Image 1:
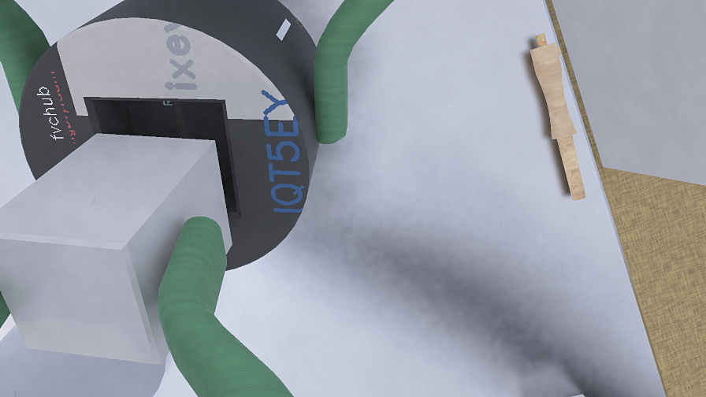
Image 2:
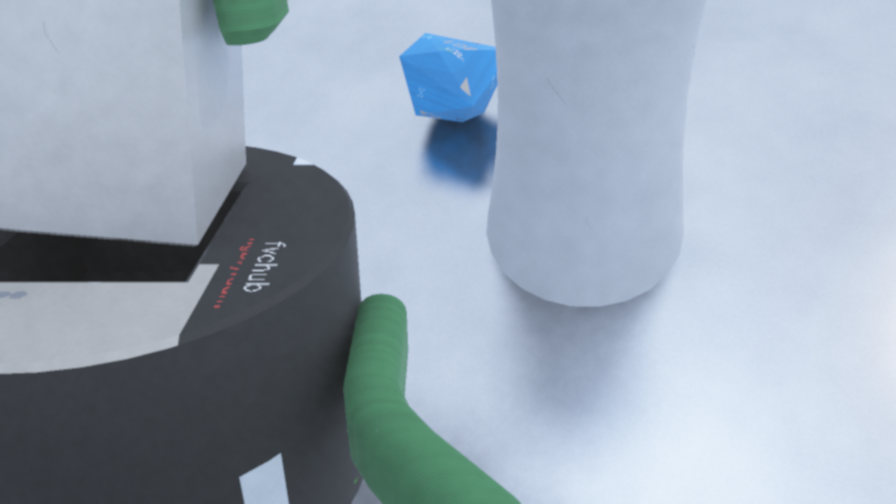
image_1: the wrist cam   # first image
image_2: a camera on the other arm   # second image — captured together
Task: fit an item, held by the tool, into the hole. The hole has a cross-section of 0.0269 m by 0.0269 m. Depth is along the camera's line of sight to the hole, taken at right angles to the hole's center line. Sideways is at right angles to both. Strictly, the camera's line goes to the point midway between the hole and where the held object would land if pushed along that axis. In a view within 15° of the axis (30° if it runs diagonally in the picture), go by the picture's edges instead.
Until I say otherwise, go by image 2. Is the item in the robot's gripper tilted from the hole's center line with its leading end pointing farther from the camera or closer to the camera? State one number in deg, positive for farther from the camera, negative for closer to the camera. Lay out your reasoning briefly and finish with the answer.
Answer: Leading end at [130, 195]
20 mm back along its center line: [113, 53]
If it were straight, that would be at [96, 52]
The difference has a component of 2.1 px closer to the camera
At about 1.81 px/mm, that's 2.1 / 1.81 = 1.2 mm
Its rear end leans asin(1.2 / 20) = 3° that way, so its leading end points farther from the camera
Final answer: 3

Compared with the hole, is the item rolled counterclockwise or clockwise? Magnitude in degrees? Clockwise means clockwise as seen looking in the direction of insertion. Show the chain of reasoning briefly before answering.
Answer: Across its leading end, its midline runs from [40, 187] to [219, 203]
Matched to the hole, that would run from [41, 187] to [219, 204]
So it's rolled about 1° counterclockwise
Final answer: Counterclockwise, 1°

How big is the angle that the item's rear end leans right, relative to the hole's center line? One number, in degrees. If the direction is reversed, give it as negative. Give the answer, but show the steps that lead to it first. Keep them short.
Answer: Leading end at [130, 195]
20 mm back along its center line: [113, 53]
If it were straight, that would be at [96, 52]
The difference has a component of 15.6 px right
At about 8.6 px/mm, that's 15.6 / 8.6 = 1.8 mm
Its rear end leans asin(1.8 / 20) = 5° that way, so its leading end points left
Final answer: 5

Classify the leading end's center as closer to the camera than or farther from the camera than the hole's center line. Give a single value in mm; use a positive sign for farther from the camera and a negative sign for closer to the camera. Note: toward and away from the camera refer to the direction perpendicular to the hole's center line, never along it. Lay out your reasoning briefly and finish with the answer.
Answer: Image 2: leading end at [130, 195], hole at [114, 225]
Image 1: leading end at [168, 189], hole at [166, 161]
Let g be the gap along the axis, d the offset away from image 2's camera, and s the offset to the right in image 2
s ≈ 2.9 mm
In image 2 it looks 3.6 mm out along the axis: 0.91 g + 0.41 d - 0.01 s = 3.6
In image 1 it looks 3.6 mm across the axis (right is positive): 0.91 d - 0.41 s = 3.6
Solving: g = 1.6 mm, d = 5.3 mm
Final answer: 5.3

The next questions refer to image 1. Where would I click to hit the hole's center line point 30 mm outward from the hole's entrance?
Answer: [106, 247]

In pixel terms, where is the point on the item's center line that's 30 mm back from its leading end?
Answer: [91, 277]

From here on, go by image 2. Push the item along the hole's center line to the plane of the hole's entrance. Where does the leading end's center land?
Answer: [133, 206]

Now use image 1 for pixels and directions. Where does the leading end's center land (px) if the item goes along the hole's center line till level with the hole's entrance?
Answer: [171, 185]

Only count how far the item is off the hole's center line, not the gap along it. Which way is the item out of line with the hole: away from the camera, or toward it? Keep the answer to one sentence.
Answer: It is out of line away from the camera.
